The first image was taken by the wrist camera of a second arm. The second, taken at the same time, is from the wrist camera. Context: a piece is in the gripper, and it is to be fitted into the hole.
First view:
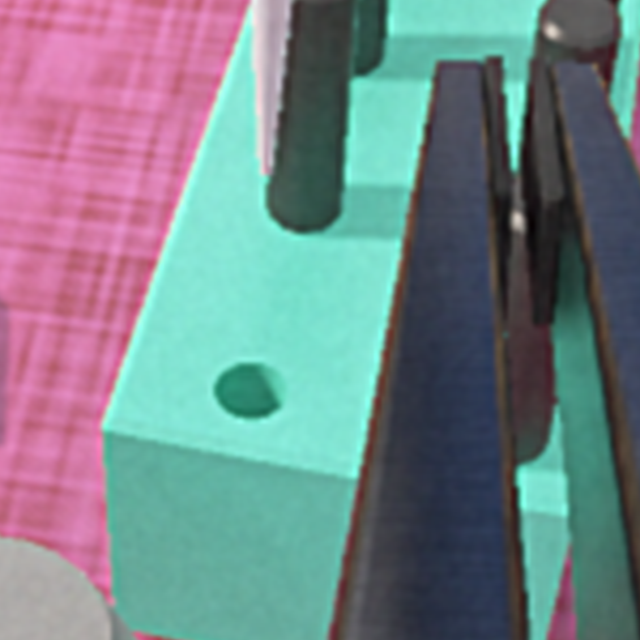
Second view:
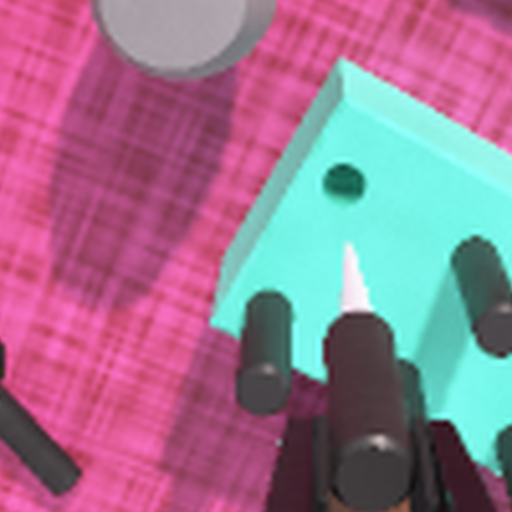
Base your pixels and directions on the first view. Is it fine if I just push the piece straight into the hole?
Yes. It's lined up and straight, so push it straight in.
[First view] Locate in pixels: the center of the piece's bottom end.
(265, 172)
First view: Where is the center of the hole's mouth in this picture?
(251, 390)
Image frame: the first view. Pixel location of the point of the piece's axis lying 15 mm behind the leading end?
(268, 79)
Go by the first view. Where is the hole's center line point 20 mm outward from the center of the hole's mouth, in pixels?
(254, 291)
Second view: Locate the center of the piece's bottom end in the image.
(348, 247)
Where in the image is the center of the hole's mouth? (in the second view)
(343, 185)
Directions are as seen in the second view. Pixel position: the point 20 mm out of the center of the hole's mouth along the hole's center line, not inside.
(346, 211)
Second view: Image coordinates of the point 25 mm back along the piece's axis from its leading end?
(353, 291)
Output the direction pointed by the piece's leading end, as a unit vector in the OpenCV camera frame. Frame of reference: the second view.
[0.00, -0.49, 0.87]
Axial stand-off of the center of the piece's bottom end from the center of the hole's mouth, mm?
41.3 mm
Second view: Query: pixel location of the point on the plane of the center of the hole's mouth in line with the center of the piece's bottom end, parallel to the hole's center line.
(343, 189)
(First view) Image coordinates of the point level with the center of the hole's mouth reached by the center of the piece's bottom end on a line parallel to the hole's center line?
(257, 389)
